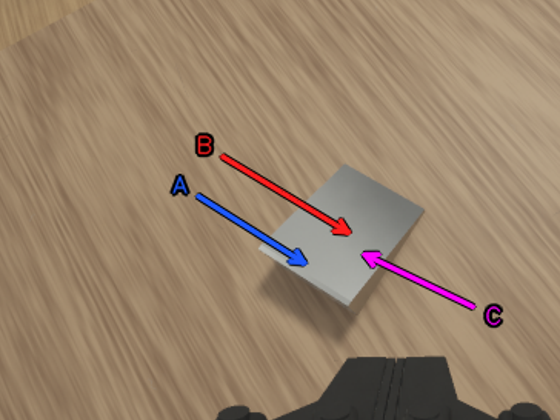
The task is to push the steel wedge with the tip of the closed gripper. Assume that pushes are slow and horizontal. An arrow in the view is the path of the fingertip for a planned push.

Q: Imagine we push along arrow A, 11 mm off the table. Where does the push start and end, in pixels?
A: From (198, 196) to (303, 262)

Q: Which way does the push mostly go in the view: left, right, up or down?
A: right

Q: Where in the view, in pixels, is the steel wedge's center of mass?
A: (339, 245)

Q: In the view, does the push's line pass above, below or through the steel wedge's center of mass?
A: Below it

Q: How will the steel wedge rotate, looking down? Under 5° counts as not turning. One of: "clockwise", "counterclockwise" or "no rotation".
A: counterclockwise
